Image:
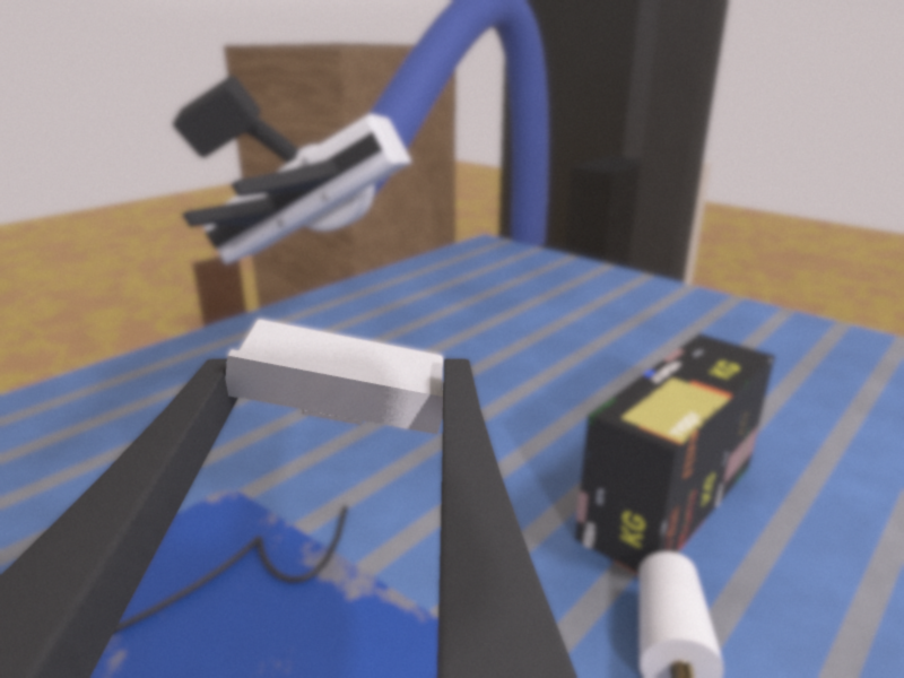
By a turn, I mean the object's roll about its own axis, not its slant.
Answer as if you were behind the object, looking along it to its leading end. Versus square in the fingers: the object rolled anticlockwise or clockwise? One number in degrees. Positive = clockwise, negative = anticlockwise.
+12.8

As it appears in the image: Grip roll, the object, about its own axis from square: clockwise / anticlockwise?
Clockwise

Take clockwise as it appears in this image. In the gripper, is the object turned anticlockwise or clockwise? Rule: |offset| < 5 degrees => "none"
Clockwise

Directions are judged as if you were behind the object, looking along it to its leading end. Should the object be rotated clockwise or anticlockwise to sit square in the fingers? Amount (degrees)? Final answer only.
12.8 degrees anticlockwise
